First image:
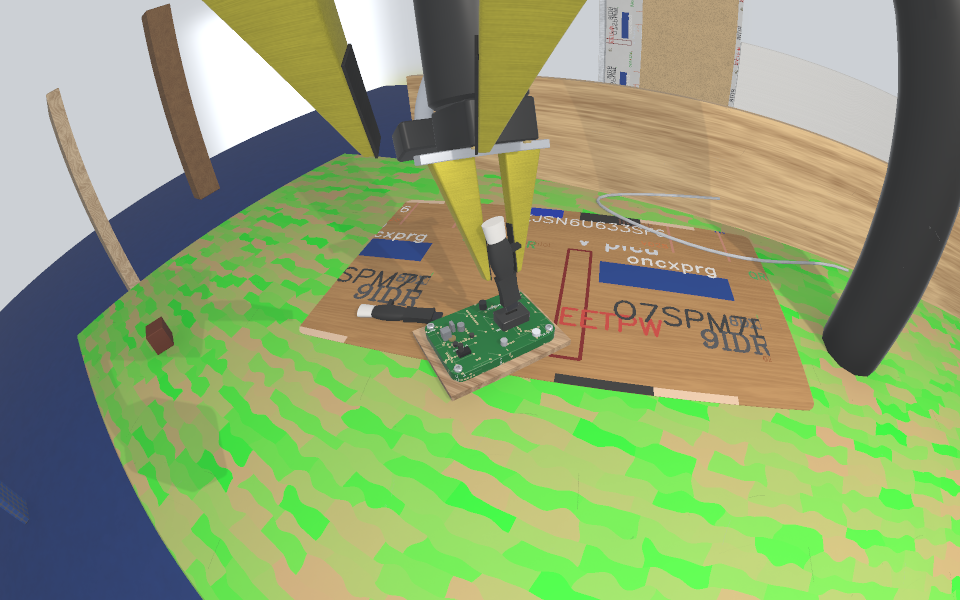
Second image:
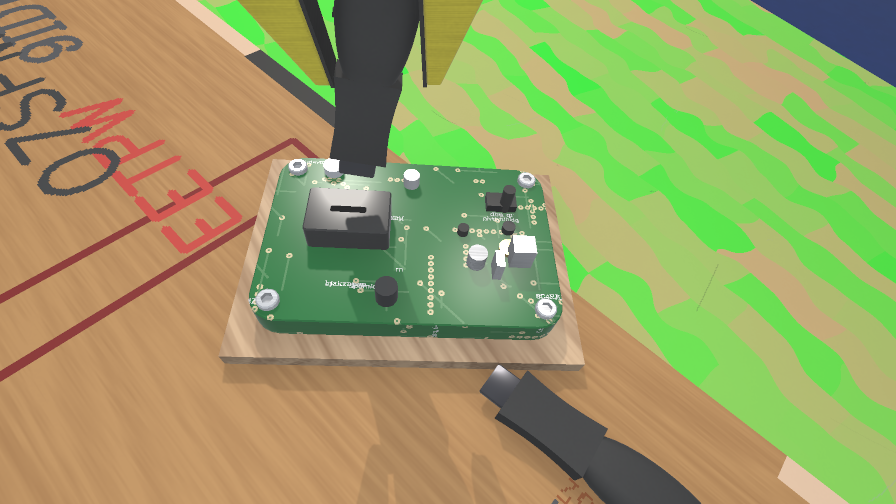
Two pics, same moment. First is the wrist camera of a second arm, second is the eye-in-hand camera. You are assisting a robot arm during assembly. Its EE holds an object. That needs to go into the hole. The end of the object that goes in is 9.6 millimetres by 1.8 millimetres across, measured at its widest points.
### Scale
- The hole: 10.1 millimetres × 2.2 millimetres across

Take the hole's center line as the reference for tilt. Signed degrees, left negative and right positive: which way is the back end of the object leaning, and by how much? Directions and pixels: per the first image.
-8°

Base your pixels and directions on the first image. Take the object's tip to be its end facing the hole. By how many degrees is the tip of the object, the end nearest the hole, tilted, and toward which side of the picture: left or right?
8° to the right

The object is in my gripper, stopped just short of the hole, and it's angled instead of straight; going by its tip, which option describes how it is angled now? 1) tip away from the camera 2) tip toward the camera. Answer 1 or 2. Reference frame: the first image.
1

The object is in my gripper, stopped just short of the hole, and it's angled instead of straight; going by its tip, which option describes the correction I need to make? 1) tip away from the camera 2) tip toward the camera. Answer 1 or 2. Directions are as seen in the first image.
2

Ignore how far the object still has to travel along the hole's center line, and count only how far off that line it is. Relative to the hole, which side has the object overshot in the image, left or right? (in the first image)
Right

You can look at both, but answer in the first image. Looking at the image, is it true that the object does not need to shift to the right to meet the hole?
Yes

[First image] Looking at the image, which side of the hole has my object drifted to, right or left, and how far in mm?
Right, 0.8 mm

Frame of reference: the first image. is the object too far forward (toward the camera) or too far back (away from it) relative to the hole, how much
too far forward, 5.9 mm

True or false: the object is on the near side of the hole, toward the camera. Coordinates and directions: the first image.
True

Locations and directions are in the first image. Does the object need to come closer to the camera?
No.
